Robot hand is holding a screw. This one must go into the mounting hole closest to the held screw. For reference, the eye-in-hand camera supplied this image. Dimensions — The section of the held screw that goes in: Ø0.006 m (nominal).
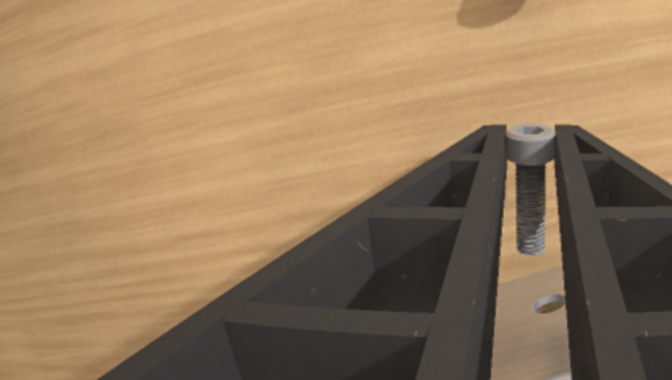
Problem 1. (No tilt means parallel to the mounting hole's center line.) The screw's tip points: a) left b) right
a
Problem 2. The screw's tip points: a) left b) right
a
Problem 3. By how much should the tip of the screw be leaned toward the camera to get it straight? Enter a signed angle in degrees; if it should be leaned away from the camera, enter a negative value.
7°
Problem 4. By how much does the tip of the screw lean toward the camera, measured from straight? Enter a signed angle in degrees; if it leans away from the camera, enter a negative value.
-7°
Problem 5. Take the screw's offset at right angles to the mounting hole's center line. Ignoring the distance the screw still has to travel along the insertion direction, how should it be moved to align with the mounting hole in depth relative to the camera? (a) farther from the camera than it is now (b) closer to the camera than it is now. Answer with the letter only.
b
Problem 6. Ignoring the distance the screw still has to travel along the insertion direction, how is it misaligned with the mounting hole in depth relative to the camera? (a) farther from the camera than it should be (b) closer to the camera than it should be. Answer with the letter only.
a
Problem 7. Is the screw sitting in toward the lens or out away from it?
out
